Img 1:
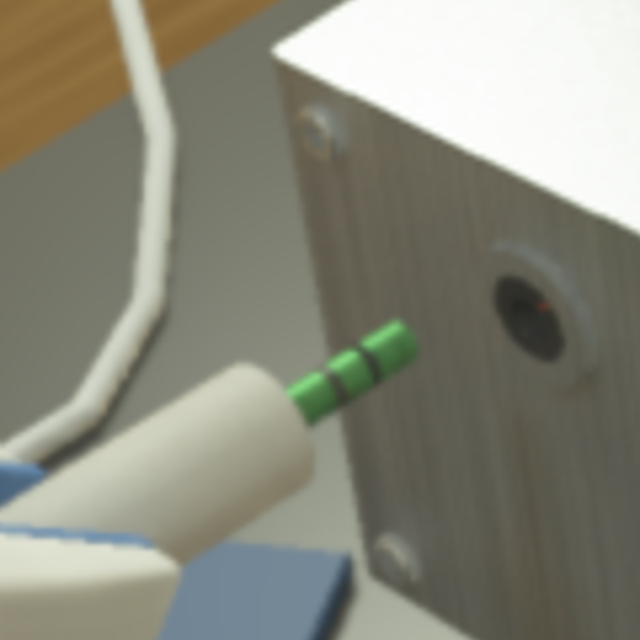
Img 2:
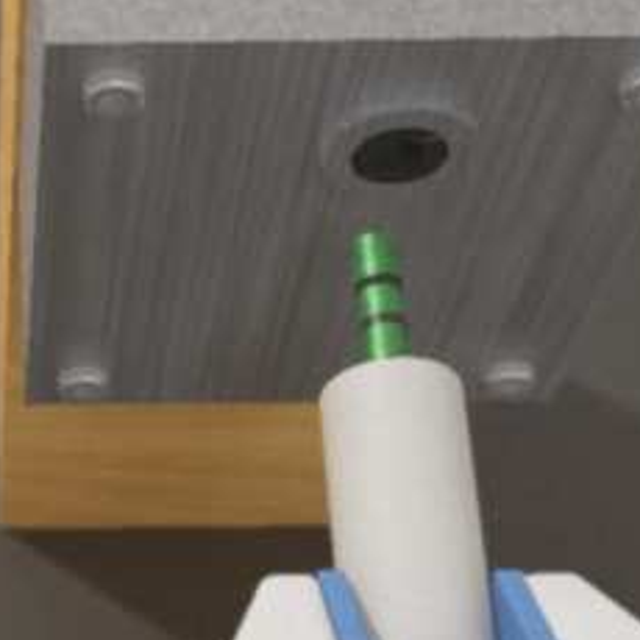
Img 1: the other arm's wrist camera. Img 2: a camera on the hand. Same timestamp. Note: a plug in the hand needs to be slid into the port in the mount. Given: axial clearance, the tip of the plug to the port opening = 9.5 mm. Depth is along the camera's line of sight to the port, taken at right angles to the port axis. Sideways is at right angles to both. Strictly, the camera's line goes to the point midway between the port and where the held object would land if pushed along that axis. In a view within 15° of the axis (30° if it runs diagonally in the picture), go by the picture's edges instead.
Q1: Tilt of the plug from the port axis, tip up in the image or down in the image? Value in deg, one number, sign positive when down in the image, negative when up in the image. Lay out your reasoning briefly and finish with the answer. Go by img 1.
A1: Tip at (407, 339)
20 mm back along its center line: (206, 466)
If it were straight, that would be at (209, 481)
The difference has a component of 13.5 px up in the image
At about 13.78 px/mm, that's 13.5 / 13.78 = 1.0 mm
Its back end leans asin(1.0 / 20) = 3° that way, so its tip points down in the image
=> 3

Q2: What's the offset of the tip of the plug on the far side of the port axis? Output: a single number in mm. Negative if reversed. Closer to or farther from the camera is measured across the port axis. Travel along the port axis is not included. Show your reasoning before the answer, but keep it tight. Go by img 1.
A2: Img 1: tip at (407, 339), port at (528, 318)
Img 2: tip at (373, 241), port at (399, 156)
Let g be the gap along the axis, d the offset away from img 1's camera, and s the offset downward in img 1
s ≈ -4.2 mm
In img 1 it looks 8.4 mm out along the axis: 0.86 g + 0.51 d = 8.4
In img 2 it looks -2.7 mm across the axis (right is positive): -0.85 d + 0.52 s = -2.7
Solving: g = 9.4 mm, d = 0.6 mm
=> 0.6

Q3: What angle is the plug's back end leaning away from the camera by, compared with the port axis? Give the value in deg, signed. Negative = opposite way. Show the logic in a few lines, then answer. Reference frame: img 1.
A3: Tip at (407, 339)
20 mm back along its center line: (206, 466)
If it were straight, that would be at (209, 481)
The difference has a component of 4.8 px towards the camera
At about 5.87 px/mm, that's 4.8 / 5.87 = 0.8 mm
Its back end leans asin(0.8 / 20) = 2° that way, so its tip points away from the camera
=> -2

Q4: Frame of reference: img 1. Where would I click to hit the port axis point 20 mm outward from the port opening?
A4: (341, 456)

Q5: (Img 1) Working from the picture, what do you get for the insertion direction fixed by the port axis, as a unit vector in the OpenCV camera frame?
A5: [0.68, -0.42, 0.60]

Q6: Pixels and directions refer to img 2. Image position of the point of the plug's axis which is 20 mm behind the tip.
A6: (398, 466)

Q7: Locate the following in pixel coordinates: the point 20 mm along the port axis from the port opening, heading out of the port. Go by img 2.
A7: (423, 376)

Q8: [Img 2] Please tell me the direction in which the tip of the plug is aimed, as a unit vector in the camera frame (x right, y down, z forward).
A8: [0.00, -0.89, 0.46]

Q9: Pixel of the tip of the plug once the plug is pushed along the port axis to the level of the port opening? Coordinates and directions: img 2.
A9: (362, 137)

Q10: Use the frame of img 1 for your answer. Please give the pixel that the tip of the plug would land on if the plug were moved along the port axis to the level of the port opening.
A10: (494, 276)
